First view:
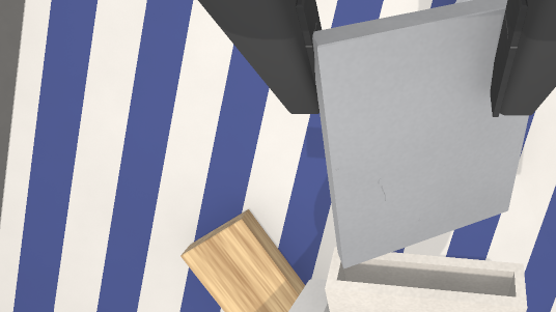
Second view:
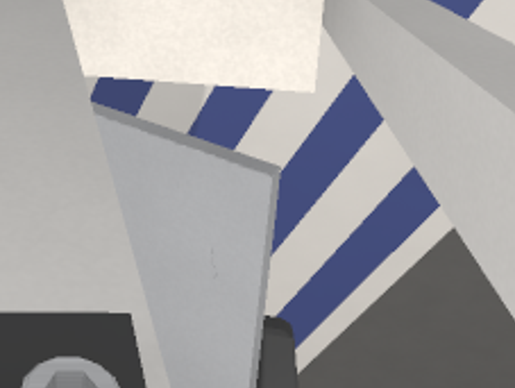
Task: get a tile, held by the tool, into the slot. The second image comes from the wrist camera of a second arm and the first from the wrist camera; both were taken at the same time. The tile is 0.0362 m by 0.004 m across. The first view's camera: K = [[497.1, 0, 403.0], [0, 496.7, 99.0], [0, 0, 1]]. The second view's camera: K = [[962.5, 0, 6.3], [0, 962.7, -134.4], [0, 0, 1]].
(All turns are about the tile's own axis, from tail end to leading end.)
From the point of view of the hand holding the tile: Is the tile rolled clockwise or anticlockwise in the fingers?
Anticlockwise
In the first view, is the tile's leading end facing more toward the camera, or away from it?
Away
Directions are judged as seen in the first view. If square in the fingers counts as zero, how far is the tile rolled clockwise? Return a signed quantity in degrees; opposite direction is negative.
-24
